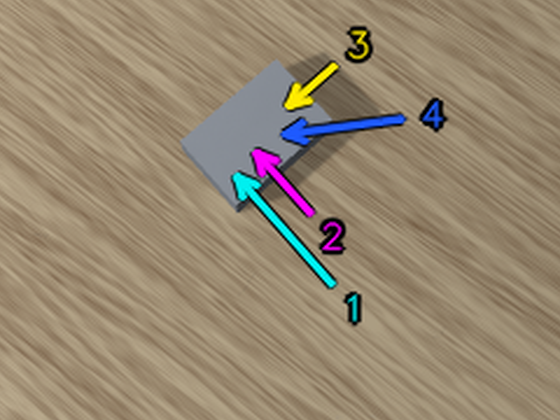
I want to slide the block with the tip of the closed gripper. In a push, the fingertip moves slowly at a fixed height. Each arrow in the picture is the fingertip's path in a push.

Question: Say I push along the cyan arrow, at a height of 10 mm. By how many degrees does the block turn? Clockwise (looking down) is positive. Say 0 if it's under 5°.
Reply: 28
